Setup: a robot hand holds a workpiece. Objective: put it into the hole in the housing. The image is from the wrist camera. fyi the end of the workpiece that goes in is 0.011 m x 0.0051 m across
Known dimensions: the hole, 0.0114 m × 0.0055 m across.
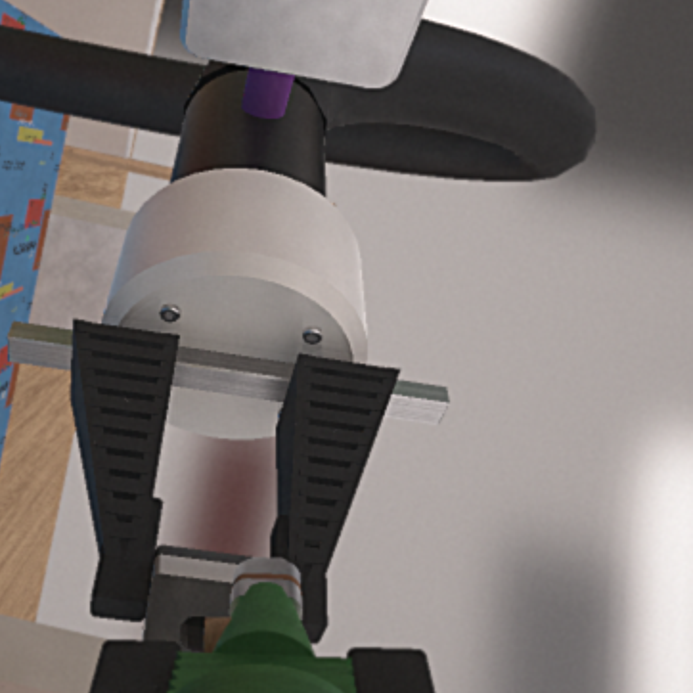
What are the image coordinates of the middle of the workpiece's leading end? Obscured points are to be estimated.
(267, 567)
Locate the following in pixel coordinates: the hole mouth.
(212, 635)
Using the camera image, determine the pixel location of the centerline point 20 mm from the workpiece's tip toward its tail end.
(265, 623)
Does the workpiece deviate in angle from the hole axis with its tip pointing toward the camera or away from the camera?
toward
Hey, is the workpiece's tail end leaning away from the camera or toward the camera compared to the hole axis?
away
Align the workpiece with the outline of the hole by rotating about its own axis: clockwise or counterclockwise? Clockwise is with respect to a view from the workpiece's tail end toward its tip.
clockwise
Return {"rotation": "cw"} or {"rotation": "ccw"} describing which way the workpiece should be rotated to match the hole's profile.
{"rotation": "cw"}
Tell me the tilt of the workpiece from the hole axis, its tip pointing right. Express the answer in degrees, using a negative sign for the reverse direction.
10
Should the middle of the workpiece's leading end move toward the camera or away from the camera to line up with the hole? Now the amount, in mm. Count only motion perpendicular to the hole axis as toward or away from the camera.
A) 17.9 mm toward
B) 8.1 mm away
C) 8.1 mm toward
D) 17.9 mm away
B
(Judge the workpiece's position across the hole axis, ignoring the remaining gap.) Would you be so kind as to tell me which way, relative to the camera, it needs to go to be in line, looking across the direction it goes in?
Away from the camera
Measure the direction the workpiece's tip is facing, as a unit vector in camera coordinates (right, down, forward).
[0.02, 0.03, 1.00]
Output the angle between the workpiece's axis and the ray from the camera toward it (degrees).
22°
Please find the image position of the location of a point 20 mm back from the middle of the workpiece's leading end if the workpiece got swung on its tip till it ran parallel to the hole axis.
(282, 600)
